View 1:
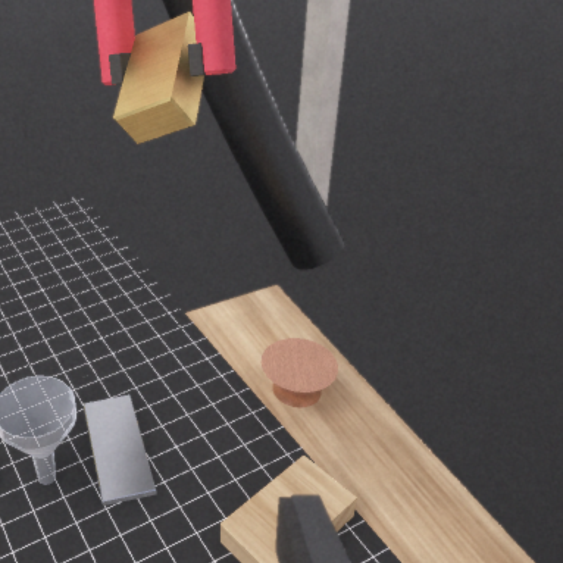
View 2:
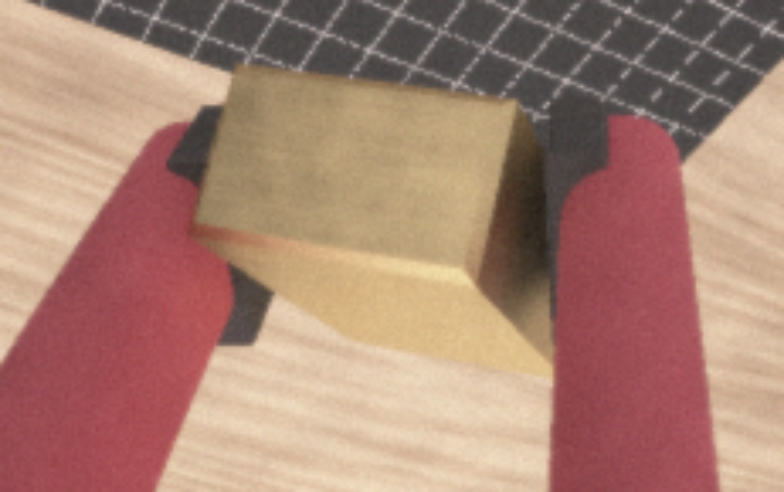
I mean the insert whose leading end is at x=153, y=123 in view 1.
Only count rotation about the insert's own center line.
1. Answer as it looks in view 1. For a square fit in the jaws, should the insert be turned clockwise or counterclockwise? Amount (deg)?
clockwise, 11 deg

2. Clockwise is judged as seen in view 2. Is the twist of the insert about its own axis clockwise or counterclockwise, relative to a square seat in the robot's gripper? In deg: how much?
clockwise, 11 deg

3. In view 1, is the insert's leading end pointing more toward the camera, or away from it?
toward

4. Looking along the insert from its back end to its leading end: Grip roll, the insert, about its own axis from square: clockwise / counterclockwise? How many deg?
clockwise, 11 deg
